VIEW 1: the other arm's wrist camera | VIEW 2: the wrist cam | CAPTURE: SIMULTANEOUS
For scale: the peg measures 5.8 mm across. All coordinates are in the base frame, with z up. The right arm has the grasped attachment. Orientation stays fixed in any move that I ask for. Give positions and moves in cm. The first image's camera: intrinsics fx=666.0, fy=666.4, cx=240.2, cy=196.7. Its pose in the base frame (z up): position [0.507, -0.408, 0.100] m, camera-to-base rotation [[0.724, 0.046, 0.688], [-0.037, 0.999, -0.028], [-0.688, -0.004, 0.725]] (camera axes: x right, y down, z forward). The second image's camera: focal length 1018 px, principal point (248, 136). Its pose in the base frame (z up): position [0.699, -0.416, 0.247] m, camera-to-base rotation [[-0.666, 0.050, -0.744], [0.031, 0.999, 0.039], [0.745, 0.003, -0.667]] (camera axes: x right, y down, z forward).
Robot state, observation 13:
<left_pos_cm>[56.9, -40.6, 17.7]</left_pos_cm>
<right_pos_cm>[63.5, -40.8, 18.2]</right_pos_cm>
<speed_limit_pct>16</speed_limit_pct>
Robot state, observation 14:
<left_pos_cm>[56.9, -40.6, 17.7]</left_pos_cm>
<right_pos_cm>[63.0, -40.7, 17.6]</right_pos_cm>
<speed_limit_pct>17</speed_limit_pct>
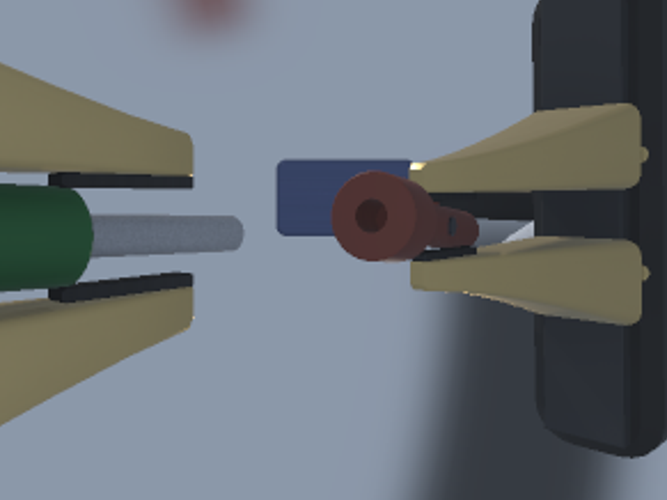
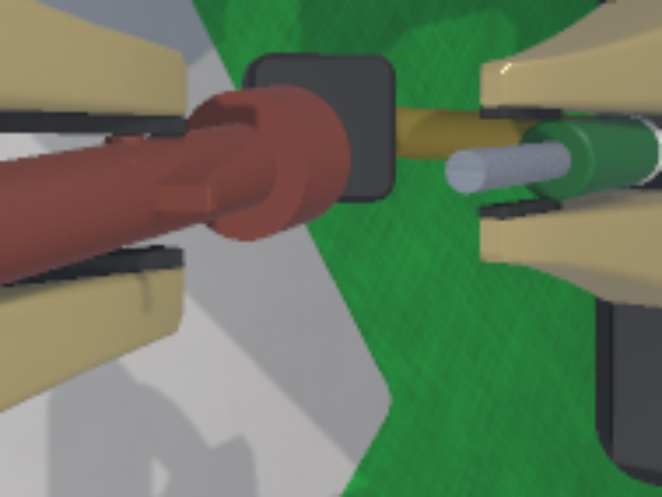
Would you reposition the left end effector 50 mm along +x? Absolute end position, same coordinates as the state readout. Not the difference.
[61.9, -40.6, 17.7]
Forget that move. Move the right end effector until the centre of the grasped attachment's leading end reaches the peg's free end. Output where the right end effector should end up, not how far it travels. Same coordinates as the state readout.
[60.3, -40.3, 18.4]
